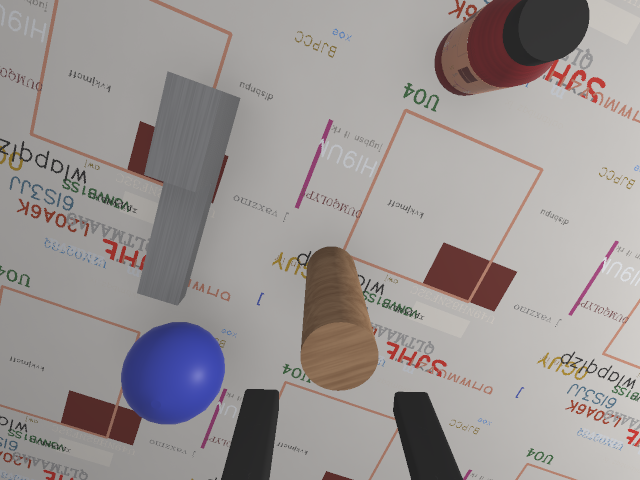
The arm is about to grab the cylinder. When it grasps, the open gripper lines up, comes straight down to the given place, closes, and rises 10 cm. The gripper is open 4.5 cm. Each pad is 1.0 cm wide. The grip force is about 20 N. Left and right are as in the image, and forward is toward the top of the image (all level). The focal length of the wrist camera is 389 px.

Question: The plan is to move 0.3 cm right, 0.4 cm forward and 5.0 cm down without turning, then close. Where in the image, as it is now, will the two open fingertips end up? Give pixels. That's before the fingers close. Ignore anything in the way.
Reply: [294, 328] and [382, 330]

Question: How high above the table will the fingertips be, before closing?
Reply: 8.6 cm

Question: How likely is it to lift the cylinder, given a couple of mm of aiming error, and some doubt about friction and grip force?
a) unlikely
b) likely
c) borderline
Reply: b

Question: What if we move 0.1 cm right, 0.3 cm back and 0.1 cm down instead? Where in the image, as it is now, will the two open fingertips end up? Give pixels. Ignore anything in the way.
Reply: [281, 405] and [394, 407]

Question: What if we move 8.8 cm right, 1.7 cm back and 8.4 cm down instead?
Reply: [436, 330] and [509, 331]

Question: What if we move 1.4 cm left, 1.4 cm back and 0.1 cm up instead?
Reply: [245, 431] and [358, 433]

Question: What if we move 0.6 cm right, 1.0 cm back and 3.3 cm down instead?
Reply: [298, 372] and [391, 374]
